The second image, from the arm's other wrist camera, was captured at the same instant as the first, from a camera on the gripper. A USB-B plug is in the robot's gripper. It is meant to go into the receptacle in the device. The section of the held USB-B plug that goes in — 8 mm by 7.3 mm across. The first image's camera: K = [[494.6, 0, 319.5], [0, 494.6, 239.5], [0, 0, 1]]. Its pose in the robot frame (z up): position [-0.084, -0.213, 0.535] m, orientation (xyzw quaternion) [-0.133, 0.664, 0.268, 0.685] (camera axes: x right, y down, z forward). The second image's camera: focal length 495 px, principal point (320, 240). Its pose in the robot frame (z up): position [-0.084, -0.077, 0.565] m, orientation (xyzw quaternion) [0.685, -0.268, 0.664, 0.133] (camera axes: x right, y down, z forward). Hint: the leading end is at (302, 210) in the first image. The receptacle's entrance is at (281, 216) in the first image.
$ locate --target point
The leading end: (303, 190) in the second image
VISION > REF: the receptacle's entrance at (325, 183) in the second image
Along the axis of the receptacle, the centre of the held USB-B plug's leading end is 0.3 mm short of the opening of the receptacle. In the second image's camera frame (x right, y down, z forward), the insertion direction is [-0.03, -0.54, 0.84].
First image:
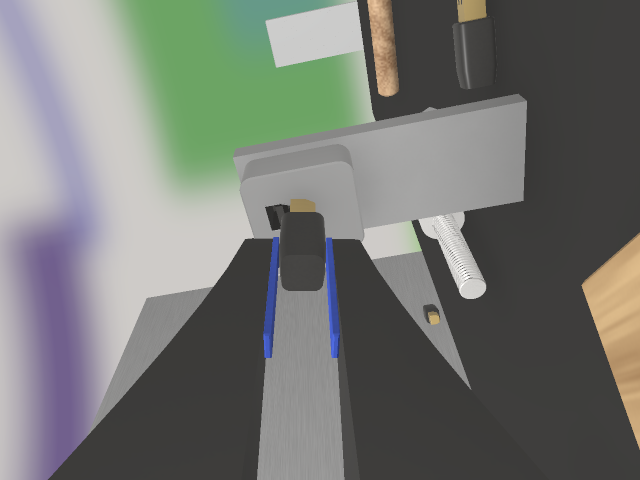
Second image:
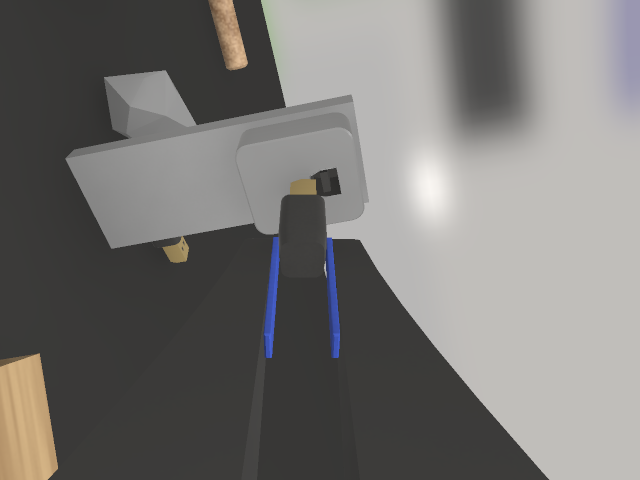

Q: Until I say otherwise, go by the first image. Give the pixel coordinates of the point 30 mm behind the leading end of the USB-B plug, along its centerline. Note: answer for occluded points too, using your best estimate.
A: (302, 266)
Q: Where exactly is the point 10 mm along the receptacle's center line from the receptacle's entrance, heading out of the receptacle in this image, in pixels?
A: (279, 234)
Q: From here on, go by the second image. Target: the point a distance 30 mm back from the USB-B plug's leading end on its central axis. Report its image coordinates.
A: (302, 252)
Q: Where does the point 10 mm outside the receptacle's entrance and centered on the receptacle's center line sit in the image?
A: (326, 199)
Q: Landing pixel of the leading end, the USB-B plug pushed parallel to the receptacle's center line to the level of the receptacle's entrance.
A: (303, 190)
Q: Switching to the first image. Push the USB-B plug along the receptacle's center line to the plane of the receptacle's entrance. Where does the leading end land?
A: (302, 210)
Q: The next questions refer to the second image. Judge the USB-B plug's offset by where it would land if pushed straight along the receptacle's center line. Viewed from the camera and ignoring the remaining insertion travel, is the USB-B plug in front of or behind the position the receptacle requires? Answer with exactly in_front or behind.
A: behind
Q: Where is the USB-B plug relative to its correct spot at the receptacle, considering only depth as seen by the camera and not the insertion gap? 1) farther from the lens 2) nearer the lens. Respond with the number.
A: 1
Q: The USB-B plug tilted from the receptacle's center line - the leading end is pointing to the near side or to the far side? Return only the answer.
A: Near side
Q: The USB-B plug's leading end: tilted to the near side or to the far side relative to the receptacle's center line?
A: Near side
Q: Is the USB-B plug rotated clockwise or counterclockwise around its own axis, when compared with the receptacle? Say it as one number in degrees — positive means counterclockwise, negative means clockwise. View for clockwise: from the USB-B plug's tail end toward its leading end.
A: -12
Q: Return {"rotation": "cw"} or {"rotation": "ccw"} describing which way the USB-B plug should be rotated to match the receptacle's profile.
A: {"rotation": "ccw"}
